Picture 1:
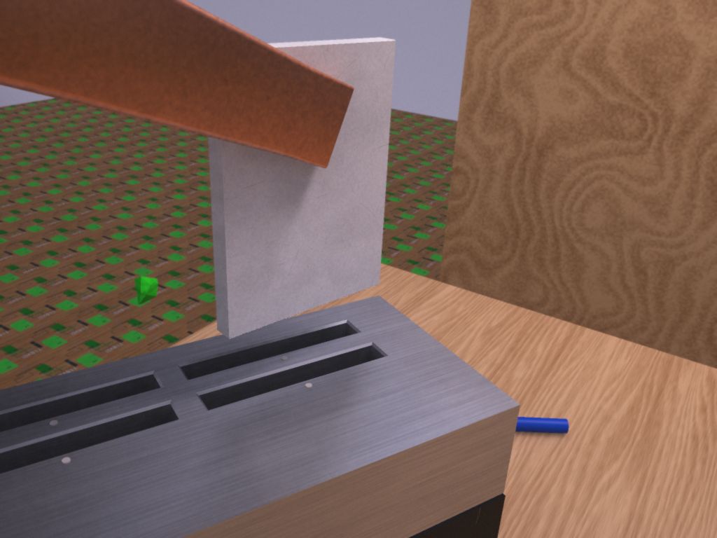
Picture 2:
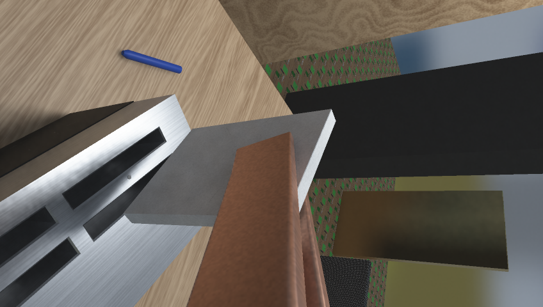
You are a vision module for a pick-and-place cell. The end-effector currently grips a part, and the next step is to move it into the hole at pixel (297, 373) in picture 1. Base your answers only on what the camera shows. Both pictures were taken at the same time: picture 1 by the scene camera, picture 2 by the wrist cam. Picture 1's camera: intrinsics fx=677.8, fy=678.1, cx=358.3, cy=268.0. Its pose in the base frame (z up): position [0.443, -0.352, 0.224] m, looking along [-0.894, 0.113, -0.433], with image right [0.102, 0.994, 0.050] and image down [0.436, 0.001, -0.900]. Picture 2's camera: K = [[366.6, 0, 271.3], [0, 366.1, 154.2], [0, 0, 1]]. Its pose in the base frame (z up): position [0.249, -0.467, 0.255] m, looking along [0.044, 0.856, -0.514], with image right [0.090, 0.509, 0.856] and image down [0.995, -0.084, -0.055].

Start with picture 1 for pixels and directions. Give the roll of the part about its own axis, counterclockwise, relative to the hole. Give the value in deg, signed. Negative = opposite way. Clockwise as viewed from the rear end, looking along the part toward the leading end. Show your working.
Across its leading end, its midline runs from (223, 335) to (372, 281)
Matched to the hole, that would run from (214, 327) to (382, 287)
So it's rolled about 10° counterclockwise
So: 10

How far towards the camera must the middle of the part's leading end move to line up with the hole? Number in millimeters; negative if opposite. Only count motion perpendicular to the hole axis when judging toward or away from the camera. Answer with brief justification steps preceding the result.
Picture 1: leading end at (304, 305), hole at (297, 373)
Picture 2: leading end at (165, 171), hole at (137, 192)
Let g be the gap along the axis, d the offset away from picture 1's camera, and s the offset to the right in picture 1
s ≈ 1.9 mm
In picture 1 it looks 20.5 mm out along the axis: 0.82 g + 0.57 d = 20.5
In picture 2 it looks -9.9 mm across the axis (down is positive): -0.99 d - 0.14 s = -9.9
Solving: g = 18.2 mm, d = 9.7 mm
So: 9.7

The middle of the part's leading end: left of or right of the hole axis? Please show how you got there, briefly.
Leading end at (304, 305), hole at (297, 373)
Gap along the axis ≈ 18.2 mm
Pushed straight in, it lands at (303, 355)
Its miss has a component of 6.2 px right
Scale that way ≈ 3.2 px/mm
Offset = 6.2 / 3.2 = 1.9 mm
So: right

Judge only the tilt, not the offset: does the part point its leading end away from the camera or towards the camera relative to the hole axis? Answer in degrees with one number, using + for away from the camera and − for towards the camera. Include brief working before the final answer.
If it were straight, the part would be seen about 61° from end-on
It's seen about 62° from end-on
Its rear end leans 62 - 61 = 1° away from the camera, so its leading end points towards the camera
So: -1
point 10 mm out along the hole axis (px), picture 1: (297, 345)
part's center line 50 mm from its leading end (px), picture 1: (306, 146)
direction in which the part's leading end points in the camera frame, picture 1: [-0.05, 0.91, 0.42]
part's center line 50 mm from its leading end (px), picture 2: (252, 165)
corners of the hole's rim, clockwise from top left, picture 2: (84, 225), (171, 154), (177, 167), (94, 239)
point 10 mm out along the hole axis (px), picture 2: (151, 192)
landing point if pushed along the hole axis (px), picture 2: (139, 172)
